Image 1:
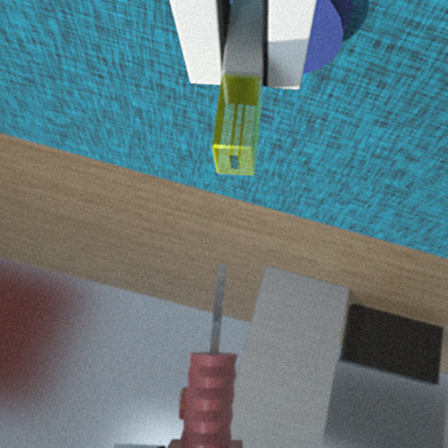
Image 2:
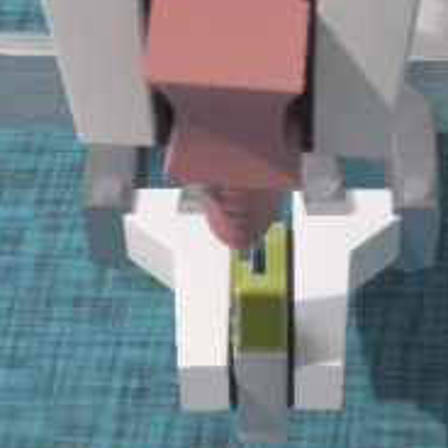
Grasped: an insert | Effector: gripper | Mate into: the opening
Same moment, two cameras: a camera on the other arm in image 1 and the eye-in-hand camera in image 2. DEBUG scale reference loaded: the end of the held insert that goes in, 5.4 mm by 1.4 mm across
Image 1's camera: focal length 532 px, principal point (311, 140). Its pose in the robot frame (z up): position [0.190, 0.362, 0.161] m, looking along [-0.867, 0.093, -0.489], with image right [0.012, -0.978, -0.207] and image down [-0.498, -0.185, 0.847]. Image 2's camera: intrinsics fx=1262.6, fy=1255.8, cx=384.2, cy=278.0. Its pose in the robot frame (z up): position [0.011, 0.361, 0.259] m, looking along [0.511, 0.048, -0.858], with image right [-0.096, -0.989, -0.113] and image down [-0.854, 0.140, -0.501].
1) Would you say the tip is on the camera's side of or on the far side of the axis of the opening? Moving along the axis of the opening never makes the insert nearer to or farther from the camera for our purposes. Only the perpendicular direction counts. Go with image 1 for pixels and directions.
far side
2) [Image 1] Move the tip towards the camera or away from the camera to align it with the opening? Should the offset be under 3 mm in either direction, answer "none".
towards
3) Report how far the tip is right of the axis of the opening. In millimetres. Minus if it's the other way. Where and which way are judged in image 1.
-0.1
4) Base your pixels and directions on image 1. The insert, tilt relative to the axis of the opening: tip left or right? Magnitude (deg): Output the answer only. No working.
left, 1°
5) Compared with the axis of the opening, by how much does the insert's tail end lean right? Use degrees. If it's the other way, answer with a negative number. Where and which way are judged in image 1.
1
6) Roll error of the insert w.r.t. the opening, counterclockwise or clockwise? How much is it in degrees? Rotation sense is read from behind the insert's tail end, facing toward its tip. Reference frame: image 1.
clockwise, 4°
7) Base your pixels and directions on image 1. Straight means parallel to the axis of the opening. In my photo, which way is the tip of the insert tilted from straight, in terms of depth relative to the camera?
Toward the camera
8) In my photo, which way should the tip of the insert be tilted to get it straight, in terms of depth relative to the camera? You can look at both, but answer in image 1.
Away from the camera
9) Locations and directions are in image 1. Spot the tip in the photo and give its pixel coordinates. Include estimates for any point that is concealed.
(222, 266)
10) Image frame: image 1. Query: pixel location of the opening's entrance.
(234, 162)
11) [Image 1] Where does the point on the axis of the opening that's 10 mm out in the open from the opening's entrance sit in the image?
(228, 211)
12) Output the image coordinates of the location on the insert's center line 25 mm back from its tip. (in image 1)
(208, 414)
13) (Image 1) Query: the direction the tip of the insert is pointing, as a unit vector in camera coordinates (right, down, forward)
[0.04, -0.94, 0.34]
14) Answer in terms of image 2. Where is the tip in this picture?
(247, 241)
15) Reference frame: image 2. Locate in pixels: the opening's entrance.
(259, 257)
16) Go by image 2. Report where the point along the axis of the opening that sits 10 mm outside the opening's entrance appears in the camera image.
(258, 215)
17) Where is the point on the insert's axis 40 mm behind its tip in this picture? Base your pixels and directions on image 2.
(234, 67)
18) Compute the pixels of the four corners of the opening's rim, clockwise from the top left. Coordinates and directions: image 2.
(253, 239), (265, 239), (265, 275), (252, 275)
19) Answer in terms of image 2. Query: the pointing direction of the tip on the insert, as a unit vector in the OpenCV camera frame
[-0.07, 0.36, 0.93]
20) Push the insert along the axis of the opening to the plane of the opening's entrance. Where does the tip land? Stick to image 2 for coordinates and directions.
(250, 314)
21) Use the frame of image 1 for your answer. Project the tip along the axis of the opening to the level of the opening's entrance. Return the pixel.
(231, 181)
